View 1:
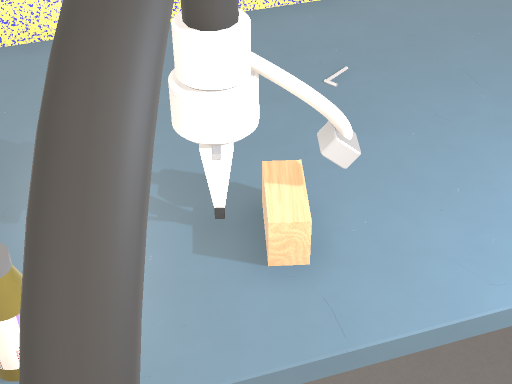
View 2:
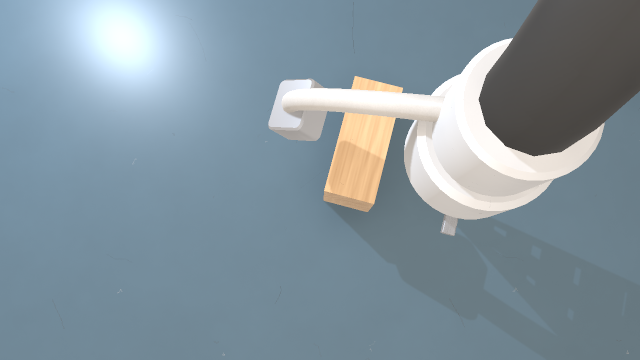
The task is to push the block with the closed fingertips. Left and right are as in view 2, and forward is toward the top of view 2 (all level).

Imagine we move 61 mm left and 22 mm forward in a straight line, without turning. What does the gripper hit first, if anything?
The block
